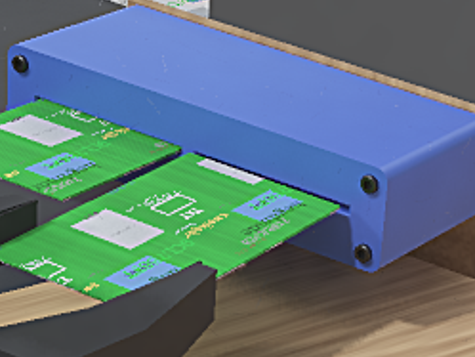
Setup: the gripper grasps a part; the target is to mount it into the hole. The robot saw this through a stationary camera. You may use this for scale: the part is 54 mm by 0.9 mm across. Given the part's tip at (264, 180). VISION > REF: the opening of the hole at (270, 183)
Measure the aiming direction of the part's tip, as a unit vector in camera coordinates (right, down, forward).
[0.47, -0.38, 0.80]
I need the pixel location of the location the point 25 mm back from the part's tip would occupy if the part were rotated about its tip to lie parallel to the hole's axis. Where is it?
(211, 204)
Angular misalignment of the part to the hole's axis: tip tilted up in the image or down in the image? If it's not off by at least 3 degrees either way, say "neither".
neither
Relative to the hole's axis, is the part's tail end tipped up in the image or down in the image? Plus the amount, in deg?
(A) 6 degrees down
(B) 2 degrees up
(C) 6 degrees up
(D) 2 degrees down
D
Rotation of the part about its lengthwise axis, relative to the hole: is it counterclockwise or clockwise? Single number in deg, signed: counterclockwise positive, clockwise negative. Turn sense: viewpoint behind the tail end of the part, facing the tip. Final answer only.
0
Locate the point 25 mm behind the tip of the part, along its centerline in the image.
(210, 208)
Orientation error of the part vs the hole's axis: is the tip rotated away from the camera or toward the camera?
Toward
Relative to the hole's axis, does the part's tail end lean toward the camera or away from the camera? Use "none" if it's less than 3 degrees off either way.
none
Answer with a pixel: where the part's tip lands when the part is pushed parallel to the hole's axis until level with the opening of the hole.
(270, 177)
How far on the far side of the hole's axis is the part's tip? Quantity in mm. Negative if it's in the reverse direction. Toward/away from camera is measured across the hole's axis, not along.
-1
